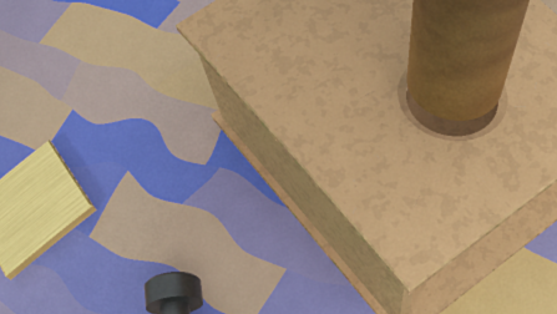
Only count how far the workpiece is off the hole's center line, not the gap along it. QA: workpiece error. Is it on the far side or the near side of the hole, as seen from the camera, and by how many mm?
Near side, 3.2 mm
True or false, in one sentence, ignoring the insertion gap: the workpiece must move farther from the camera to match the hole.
True, it must move farther from the camera.
